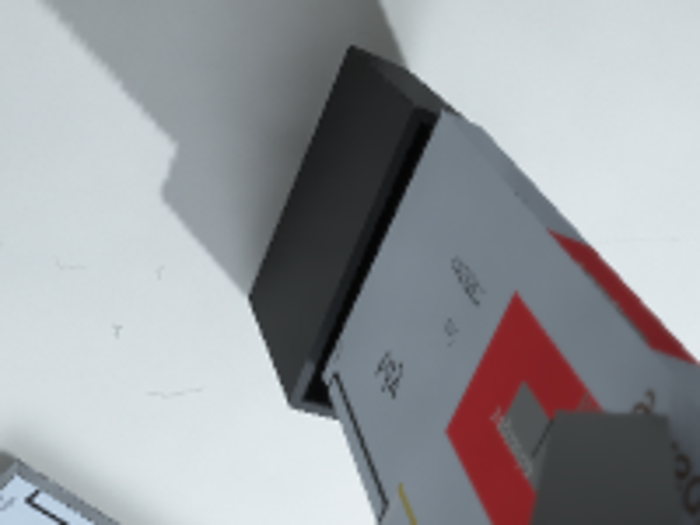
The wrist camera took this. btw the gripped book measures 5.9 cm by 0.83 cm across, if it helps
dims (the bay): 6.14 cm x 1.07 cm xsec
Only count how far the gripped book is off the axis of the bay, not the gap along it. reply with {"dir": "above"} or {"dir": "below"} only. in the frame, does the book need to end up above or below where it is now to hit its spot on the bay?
{"dir": "below"}
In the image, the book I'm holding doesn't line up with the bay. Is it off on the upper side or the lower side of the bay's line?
upper
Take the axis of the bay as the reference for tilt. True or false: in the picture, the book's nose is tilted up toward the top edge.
True
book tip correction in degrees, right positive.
-2
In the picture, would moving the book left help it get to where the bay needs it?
Yes
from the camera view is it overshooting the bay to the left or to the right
to the right
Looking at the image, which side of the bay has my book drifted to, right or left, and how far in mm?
Right, 2.8 mm
